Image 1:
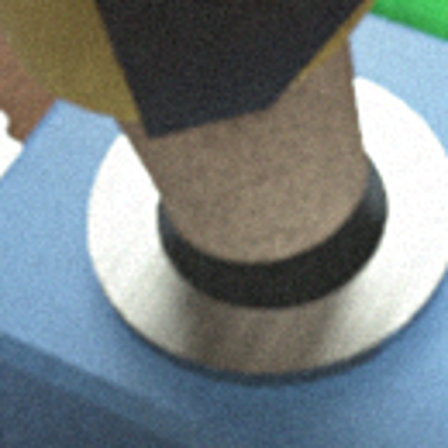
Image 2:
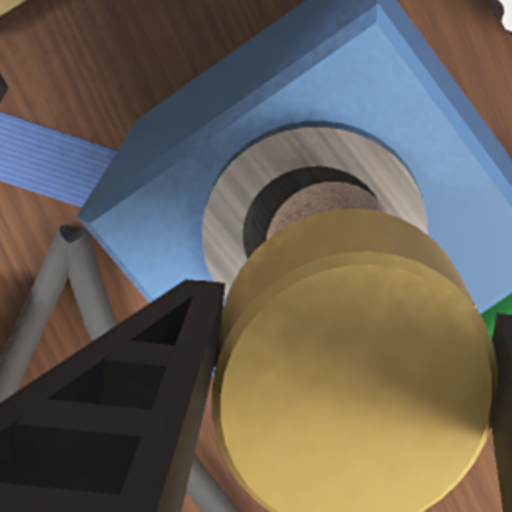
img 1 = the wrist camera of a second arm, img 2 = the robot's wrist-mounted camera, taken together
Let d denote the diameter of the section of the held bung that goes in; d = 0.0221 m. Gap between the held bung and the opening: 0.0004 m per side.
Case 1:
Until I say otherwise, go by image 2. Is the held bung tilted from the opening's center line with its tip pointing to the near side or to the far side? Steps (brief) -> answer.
Tip at (331, 245)
30 mm back along its center line: (348, 339)
If it were straight, that would be at (332, 365)
The difference has a component of 24.5 px to the near side
At about 7.6 px/mm, that's 24.5 / 7.6 = 3.2 mm
Its back end leans asin(3.2 / 30) = 6° that way, so its tip points to the far side
Final answer: Far side

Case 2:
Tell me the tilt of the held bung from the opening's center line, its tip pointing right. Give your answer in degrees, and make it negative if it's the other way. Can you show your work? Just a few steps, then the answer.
Tip at (331, 245)
30 mm back along its center line: (348, 339)
If it were straight, that would be at (332, 365)
The difference has a component of 15.8 px right
At about 8.31 px/mm, that's 15.8 / 8.31 = 1.9 mm
Its back end leans asin(1.9 / 30) = 4° that way, so its tip points left
Final answer: -4

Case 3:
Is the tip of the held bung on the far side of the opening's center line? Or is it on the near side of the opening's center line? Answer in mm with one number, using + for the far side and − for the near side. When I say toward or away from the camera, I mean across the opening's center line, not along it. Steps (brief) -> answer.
Image 2: tip at (331, 245), opening at (315, 234)
Image 1: tip at (264, 171), opening at (272, 207)
Let g be the gap along the axis, d the offset away from image 2's camera, and s the offset to the right in image 2
s ≈ 2.4 mm
In image 2 it looks 1.6 mm out along the axis: 0.45 g + 0.89 d - 0.02 s = 1.6
In image 1 it looks -0.3 mm across the axis (right is positive): 0.94 d - 0.33 s = -0.3
Solving: g = 2.6 mm, d = 0.5 mm
Final answer: +0.5
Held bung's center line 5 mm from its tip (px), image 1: (253, 140)
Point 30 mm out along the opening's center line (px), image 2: (312, 349)
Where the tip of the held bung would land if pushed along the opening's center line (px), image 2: (331, 237)
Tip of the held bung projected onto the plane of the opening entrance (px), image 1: (266, 187)
